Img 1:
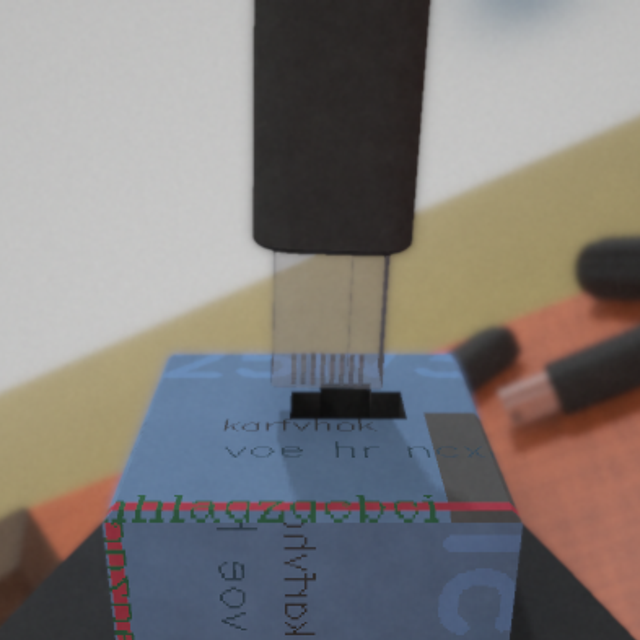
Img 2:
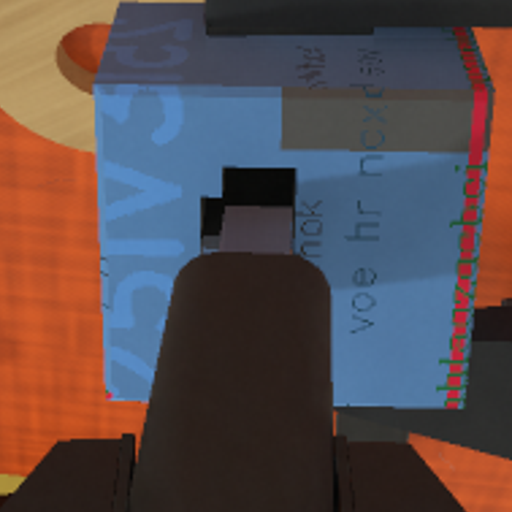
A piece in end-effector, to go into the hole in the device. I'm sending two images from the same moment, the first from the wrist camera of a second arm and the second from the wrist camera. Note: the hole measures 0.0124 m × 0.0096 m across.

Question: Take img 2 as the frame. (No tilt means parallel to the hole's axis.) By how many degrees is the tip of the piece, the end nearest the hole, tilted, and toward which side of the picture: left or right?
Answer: 1.8° to the right

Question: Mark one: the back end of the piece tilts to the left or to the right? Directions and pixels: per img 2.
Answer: left

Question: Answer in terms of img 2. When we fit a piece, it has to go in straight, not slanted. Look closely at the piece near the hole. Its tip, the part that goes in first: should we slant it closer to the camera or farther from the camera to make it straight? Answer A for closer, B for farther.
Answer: A

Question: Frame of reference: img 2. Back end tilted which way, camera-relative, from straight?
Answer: Toward the camera.

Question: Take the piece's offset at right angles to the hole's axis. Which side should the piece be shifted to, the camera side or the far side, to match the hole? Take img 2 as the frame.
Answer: The camera side, 2 mm.

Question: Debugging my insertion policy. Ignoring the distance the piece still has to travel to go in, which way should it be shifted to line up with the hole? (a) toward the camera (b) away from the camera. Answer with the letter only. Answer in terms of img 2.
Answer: a
